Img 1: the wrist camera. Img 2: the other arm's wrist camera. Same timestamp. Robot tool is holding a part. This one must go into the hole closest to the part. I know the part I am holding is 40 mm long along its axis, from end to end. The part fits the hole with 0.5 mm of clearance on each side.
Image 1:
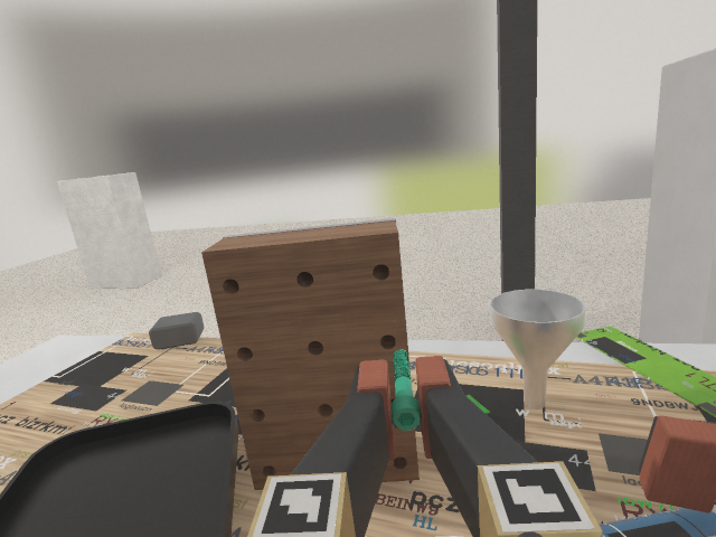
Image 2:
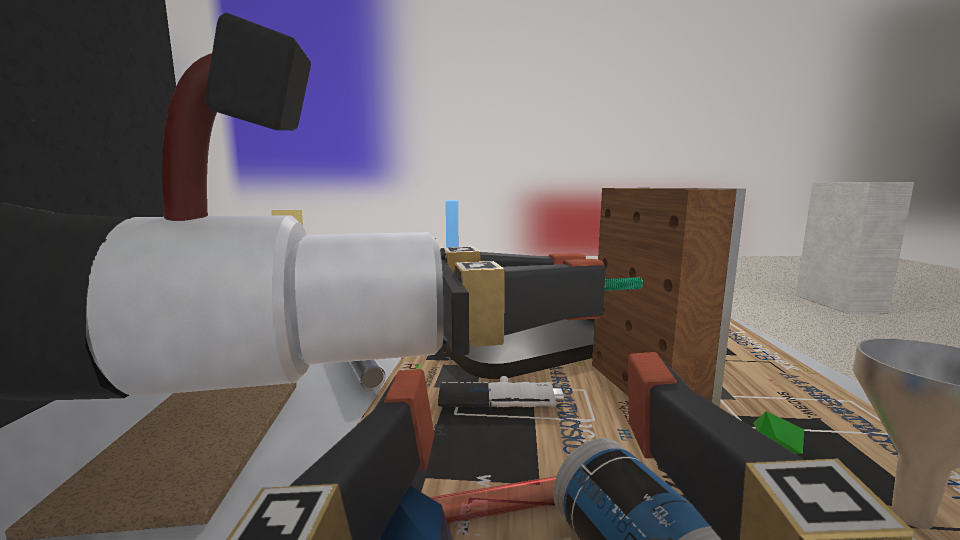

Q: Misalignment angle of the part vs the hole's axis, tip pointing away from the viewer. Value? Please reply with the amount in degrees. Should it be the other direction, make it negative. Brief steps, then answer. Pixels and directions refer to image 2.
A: If it were straight, the part would be seen about 57° from end-on
It's seen about 58° from end-on
Its rear end leans 58 - 57 = 1° away from the viewer, so its tip points toward the viewer
Answer: -1
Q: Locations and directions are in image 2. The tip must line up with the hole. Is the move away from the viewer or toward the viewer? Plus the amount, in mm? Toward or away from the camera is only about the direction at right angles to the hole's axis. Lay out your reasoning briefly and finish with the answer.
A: Image 2: tip at (639, 283), hole at (667, 285)
Image 1: tip at (400, 355), hole at (388, 342)
Let g be the gap along the axis, d the offset away from image 2's camera, and s the offset downward in image 2
s ≈ -2.0 mm
In image 2 it looks 12.6 mm out along the axis: 0.81 g + 0.59 d = 12.6
In image 1 it looks 4.6 mm across the axis (right is positive): -0.96 d + 0.28 s = 4.6
Solving: g = 19.5 mm, d = -5.4 mm
Answer: away, 5.4 mm
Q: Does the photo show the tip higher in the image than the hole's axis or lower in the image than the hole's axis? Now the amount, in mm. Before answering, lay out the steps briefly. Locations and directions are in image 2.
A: Tip at (639, 283), hole at (667, 285)
Gap along the axis ≈ 19.5 mm
Pushed straight in, it lands at (674, 281)
Its miss has a component of 4.0 px toward the top of the picture
Scale that way ≈ 1.96 px/mm
Offset = 4.0 / 1.96 = 2.0 mm
Answer: higher, 2.0 mm
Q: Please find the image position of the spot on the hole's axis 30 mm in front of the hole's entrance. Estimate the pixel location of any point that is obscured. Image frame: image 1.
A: (390, 378)
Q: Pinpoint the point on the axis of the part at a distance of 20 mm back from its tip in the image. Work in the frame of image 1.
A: (403, 383)
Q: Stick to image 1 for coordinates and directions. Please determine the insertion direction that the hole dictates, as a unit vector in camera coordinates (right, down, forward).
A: [0.03, -0.29, 0.96]
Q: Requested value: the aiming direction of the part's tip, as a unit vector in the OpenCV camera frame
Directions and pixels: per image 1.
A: [0.05, -0.29, 0.96]
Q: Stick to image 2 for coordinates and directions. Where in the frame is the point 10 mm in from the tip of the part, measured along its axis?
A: (621, 284)
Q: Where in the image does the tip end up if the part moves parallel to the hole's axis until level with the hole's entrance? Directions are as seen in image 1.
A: (398, 334)
